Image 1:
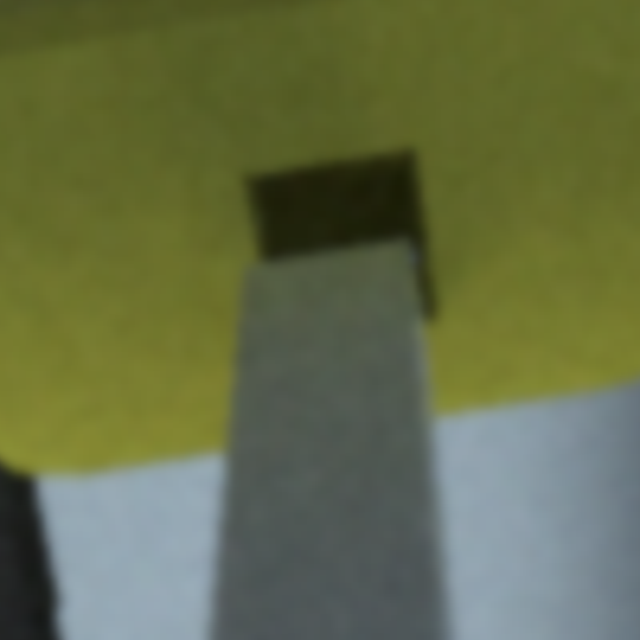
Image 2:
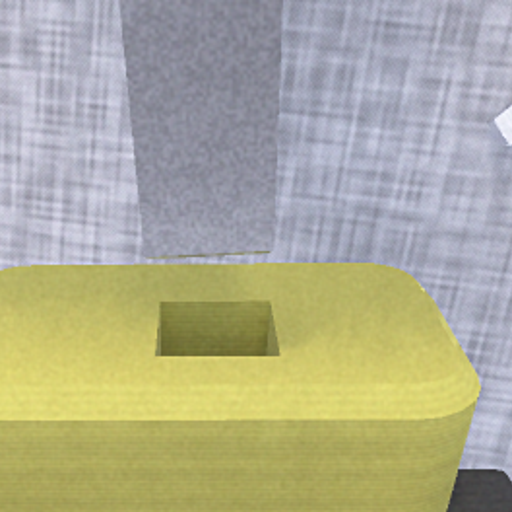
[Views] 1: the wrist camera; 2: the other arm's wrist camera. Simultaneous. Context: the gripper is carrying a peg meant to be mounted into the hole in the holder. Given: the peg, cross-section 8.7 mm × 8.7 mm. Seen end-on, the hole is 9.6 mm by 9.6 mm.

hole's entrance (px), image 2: (216, 327)
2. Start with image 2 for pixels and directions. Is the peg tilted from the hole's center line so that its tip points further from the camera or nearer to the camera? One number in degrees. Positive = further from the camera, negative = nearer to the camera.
7
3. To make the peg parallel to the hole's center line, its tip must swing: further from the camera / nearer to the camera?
nearer
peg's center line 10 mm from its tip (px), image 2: (203, 76)
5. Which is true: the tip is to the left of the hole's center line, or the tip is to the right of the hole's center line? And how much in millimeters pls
0.8 mm left
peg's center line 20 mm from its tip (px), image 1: (340, 482)
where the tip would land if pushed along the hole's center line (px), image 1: (335, 295)
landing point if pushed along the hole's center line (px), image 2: (206, 341)
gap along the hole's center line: 8.9 mm
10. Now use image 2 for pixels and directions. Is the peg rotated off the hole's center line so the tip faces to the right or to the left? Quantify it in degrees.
2 deg right
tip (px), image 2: (207, 228)
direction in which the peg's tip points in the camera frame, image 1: [0.01, -0.55, 0.84]
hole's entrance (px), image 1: (343, 249)
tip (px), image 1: (339, 330)
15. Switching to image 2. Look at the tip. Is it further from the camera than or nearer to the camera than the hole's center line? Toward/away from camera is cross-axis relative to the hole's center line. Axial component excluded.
nearer
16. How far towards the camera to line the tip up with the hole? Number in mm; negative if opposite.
-2.4
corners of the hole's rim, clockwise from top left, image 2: (159, 301), (270, 301), (280, 355), (155, 356)
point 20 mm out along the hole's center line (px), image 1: (354, 330)
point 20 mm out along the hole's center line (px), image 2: (222, 44)
